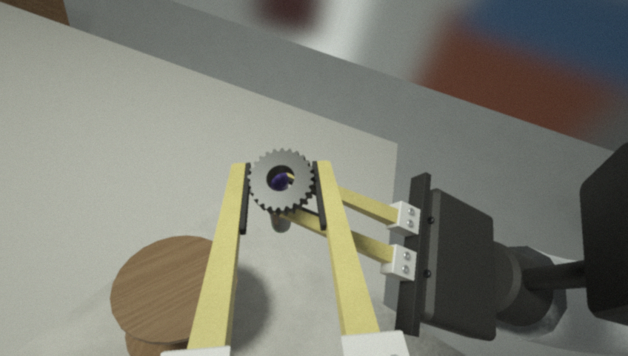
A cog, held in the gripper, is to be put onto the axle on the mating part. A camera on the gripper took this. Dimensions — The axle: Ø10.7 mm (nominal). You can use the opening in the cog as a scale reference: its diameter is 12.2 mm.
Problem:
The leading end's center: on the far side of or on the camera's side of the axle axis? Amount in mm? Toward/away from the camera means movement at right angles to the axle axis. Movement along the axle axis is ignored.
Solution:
Camera's side, 8.5 mm
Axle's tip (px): [277, 177]
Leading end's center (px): [283, 185]
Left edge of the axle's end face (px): [269, 177]
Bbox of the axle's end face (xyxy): [270, 170, 285, 184]
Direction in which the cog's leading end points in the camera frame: [0.08, 0.38, 0.92]
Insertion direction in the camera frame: [-0.08, 0.40, 0.91]
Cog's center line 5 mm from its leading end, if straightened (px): [283, 180]
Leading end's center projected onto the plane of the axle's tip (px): [284, 193]
